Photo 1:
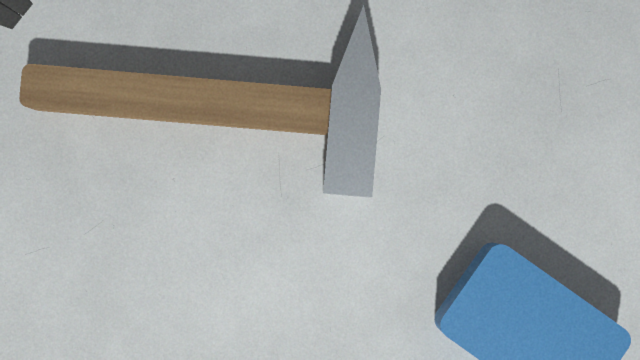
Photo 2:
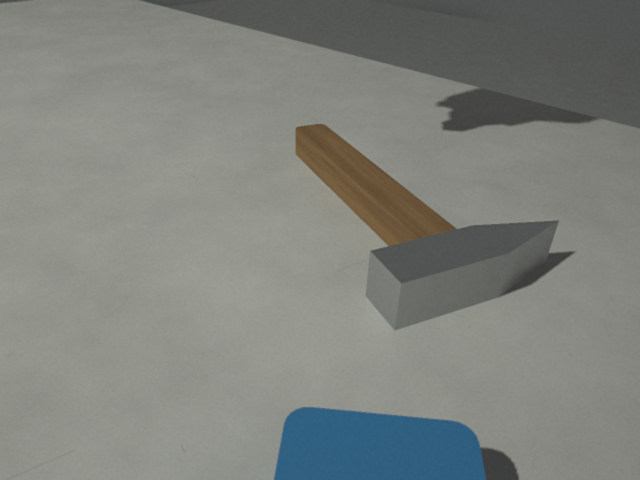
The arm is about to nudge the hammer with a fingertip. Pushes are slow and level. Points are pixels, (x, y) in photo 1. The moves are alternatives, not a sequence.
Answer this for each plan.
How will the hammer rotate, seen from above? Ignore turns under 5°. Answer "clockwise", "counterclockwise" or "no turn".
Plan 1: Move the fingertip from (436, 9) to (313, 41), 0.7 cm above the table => counterclockwise
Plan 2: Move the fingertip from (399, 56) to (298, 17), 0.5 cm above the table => counterclockwise
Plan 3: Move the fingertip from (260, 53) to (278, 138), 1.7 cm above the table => counterclockwise
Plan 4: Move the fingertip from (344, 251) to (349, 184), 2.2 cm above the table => no turn
